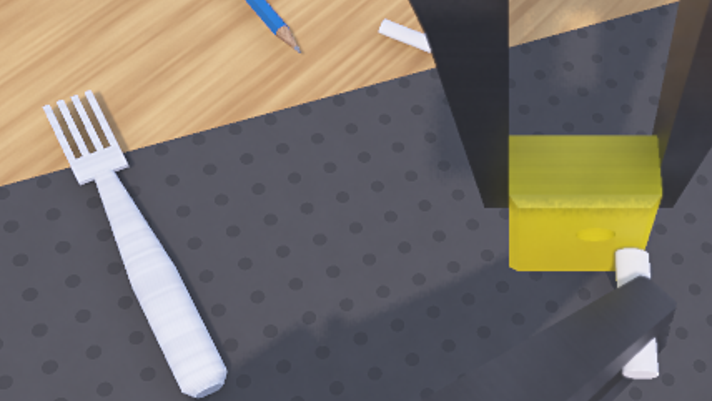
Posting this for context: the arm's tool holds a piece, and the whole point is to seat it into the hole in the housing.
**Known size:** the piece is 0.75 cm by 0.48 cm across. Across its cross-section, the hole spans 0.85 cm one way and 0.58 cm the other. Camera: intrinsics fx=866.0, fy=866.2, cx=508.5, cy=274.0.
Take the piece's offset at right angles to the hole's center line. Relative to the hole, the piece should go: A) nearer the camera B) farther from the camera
A

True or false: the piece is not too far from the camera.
False

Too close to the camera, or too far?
Too far.

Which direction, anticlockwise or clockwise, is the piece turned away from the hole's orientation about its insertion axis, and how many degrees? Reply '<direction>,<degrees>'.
clockwise,12

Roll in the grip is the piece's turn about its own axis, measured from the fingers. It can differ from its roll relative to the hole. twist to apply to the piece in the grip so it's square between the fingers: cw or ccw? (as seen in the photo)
ccw

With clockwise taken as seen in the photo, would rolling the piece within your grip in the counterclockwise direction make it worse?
No

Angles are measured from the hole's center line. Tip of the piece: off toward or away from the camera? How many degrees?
Away, 3°

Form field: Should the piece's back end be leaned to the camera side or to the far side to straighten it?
The back end should be leaned 3° to the far side.

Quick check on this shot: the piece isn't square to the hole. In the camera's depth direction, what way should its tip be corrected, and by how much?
Toward the camera, 3°

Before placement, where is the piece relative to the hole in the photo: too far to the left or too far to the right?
It's too far to the right.
